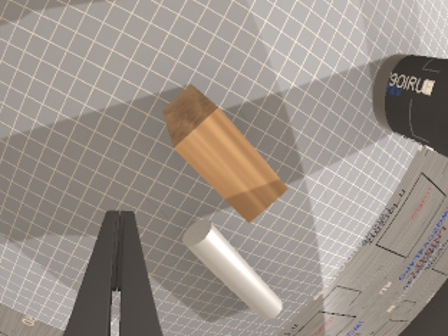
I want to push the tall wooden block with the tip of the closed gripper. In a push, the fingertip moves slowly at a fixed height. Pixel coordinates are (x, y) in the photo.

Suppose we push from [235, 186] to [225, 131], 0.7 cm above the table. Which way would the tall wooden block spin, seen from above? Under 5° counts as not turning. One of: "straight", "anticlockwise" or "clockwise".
anticlockwise
